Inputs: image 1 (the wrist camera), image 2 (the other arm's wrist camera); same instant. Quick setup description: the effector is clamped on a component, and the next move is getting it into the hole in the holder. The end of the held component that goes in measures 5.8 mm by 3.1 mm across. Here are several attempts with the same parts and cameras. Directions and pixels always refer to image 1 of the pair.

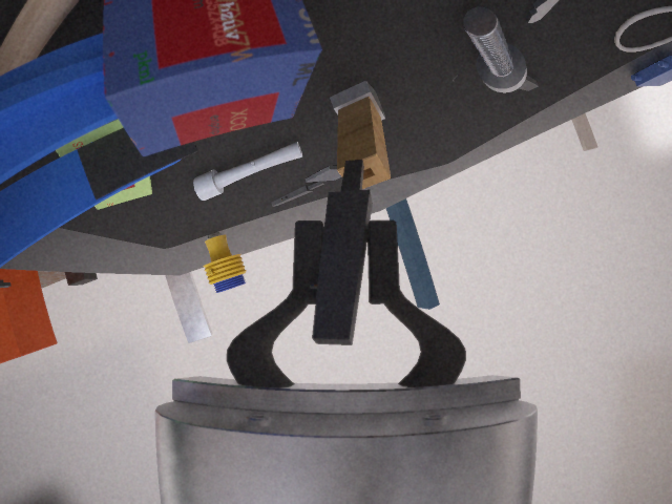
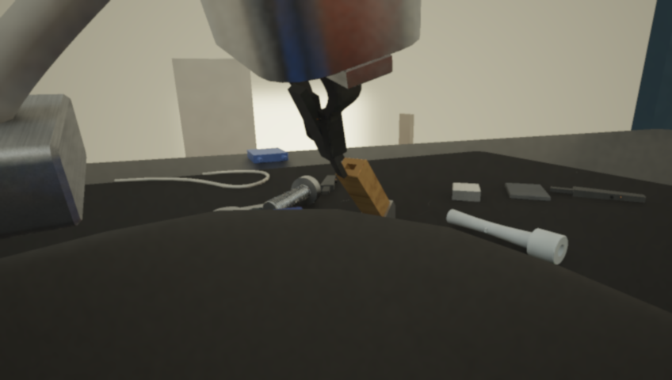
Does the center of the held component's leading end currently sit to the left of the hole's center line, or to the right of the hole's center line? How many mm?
3.0 mm left
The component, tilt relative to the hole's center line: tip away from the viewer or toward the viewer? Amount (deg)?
2° toward
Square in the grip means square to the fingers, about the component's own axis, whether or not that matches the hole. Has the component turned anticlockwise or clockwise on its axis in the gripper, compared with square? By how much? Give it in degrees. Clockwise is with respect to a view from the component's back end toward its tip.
11° anticlockwise
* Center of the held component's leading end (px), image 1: (354, 163)

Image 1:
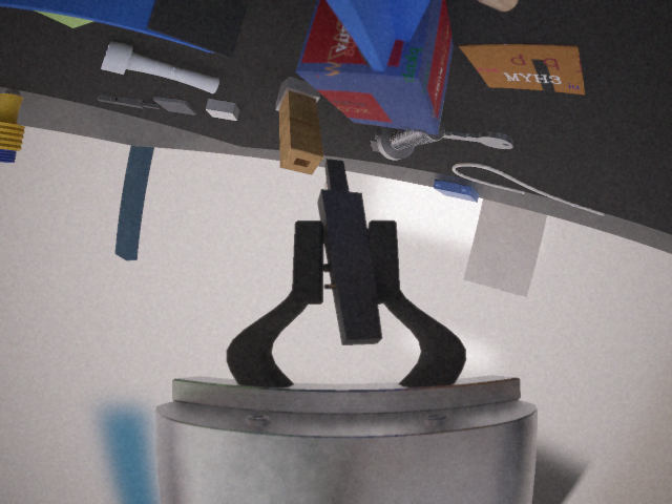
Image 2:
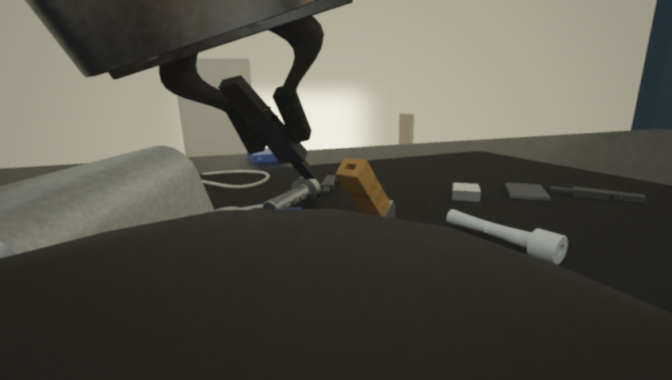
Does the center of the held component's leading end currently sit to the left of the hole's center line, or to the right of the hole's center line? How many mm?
11.8 mm right
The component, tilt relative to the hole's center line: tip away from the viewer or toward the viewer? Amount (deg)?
5° away
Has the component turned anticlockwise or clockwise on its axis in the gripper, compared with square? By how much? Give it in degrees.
15° clockwise
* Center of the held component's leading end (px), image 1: (333, 162)

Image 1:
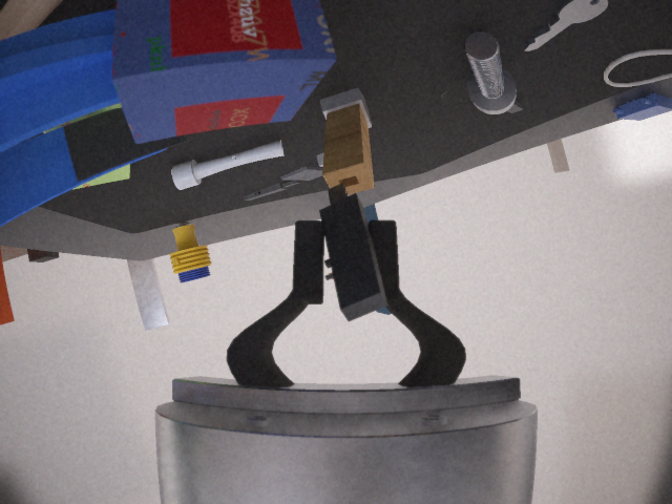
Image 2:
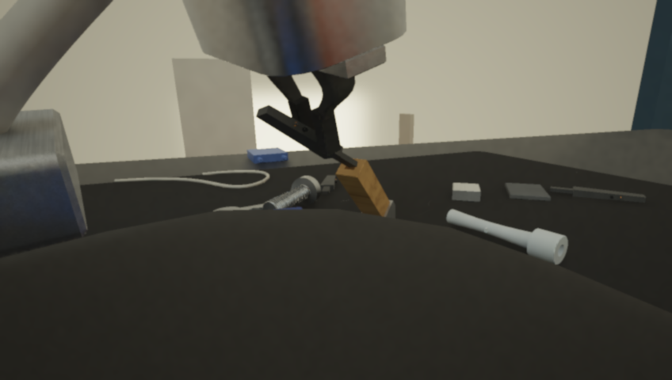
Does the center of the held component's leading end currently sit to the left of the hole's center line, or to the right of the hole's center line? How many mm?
4.2 mm left
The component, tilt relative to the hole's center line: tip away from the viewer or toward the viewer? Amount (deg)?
20° away
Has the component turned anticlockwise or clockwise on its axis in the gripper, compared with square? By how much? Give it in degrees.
25° anticlockwise
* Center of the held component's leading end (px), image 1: (337, 189)

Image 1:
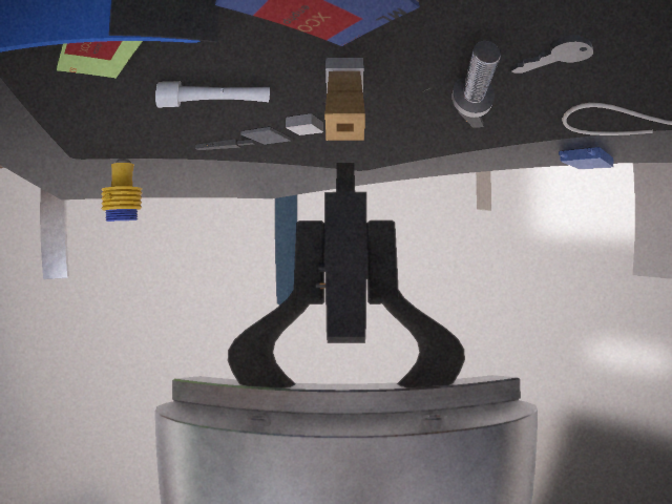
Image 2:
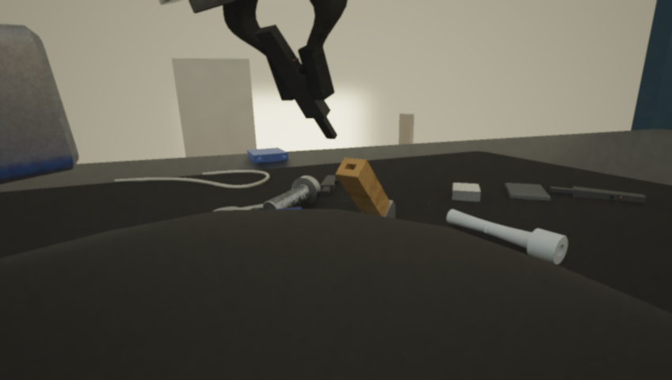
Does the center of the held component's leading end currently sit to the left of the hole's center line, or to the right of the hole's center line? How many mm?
0.0 mm
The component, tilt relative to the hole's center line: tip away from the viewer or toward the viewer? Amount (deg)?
0°
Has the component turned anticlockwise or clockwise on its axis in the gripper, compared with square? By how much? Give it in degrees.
0°
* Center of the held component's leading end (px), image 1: (345, 165)

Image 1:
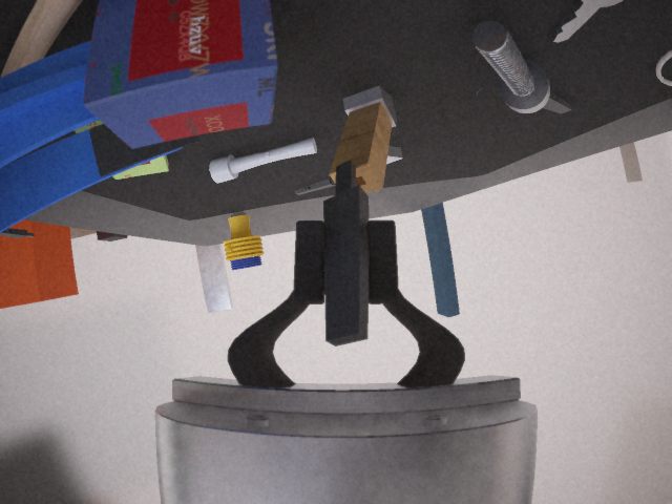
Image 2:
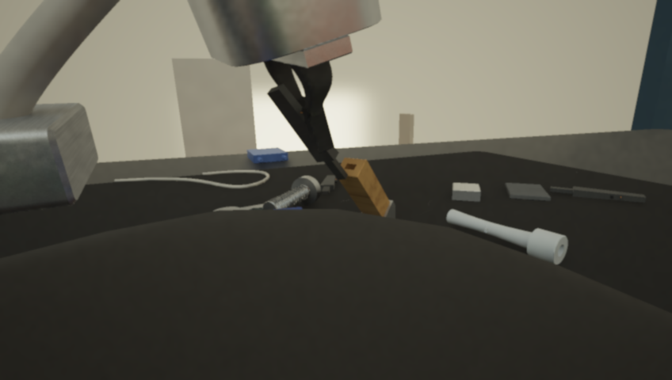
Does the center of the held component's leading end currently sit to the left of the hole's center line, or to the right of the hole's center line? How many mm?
4.7 mm left
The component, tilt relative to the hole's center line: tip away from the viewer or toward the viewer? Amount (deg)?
3° away
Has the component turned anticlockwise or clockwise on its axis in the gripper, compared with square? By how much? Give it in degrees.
31° anticlockwise
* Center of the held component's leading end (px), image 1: (345, 165)

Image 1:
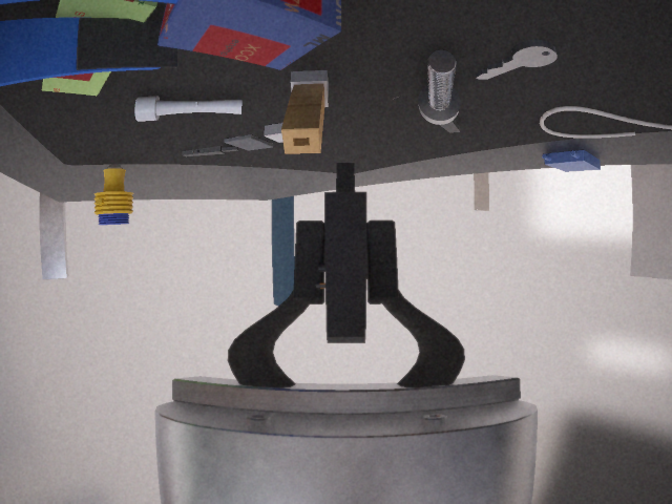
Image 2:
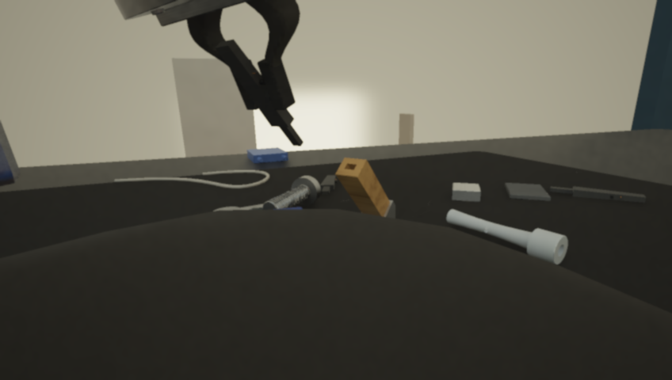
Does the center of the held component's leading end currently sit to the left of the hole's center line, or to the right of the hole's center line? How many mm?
16.9 mm right
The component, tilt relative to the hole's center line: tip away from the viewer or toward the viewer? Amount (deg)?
0°
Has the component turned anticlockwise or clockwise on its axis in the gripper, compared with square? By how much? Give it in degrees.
0°
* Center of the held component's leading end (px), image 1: (345, 165)
